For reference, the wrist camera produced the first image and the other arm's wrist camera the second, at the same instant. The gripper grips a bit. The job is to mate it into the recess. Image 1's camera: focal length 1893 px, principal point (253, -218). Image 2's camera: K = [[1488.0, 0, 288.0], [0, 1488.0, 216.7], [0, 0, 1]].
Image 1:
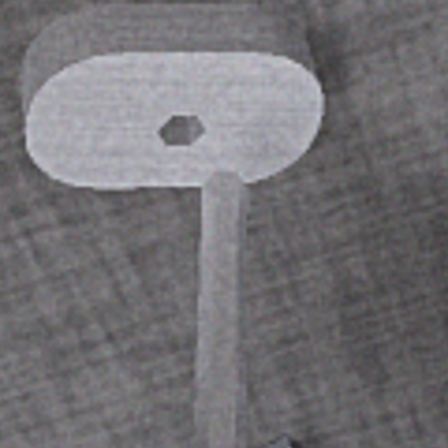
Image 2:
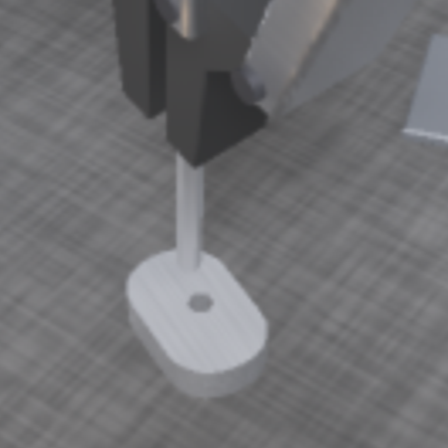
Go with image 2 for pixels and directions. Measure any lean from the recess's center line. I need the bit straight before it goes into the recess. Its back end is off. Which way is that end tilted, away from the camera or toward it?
Toward the camera.

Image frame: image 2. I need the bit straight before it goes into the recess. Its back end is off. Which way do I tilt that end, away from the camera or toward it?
Away from the camera.

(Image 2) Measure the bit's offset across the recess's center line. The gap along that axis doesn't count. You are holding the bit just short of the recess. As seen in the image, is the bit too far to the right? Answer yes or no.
No

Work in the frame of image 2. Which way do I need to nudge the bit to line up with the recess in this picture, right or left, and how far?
Right, 1.8 mm

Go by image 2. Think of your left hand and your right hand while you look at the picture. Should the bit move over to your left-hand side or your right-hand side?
It should move over to the right-hand side.

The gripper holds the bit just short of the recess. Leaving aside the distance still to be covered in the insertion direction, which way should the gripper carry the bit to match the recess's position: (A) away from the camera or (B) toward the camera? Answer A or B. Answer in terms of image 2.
B

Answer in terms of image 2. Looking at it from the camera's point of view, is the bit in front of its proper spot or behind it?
behind

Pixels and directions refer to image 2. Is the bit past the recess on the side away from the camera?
Yes
